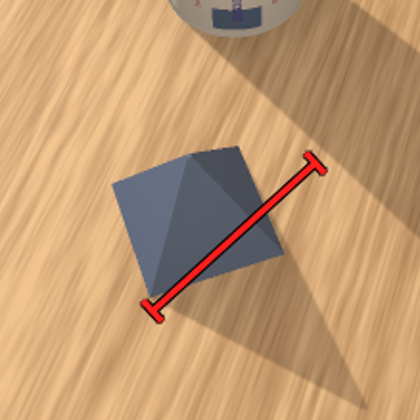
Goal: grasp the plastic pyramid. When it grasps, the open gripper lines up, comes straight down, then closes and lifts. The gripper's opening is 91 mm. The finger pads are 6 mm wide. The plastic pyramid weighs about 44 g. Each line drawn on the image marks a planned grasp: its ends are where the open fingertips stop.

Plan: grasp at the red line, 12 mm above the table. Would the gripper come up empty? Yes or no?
Yes
